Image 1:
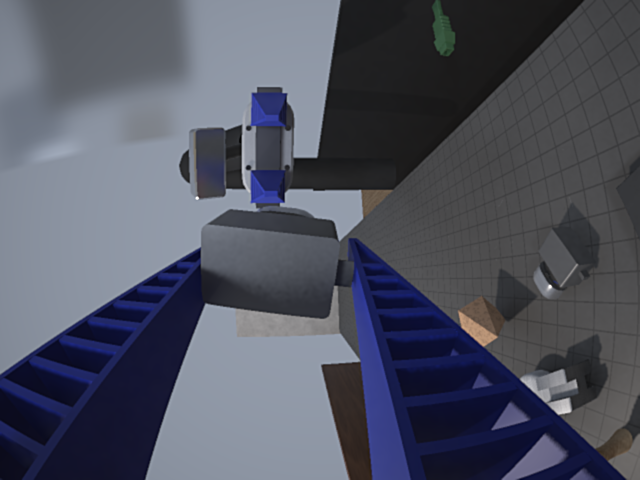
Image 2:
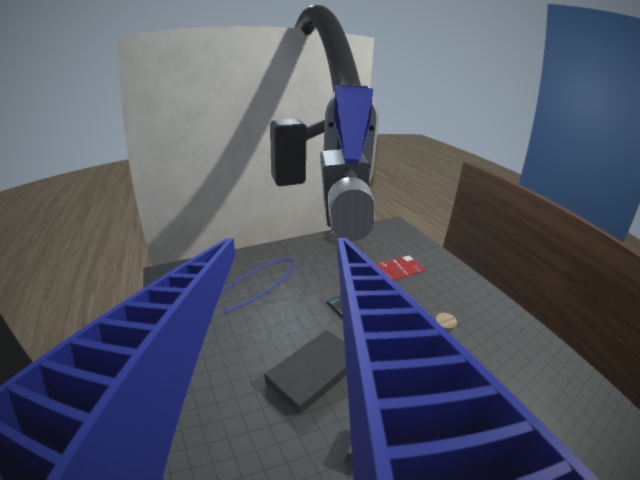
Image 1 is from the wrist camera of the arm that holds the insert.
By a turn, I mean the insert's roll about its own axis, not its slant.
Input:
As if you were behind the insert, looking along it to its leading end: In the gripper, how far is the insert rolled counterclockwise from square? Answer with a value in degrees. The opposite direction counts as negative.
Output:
-7
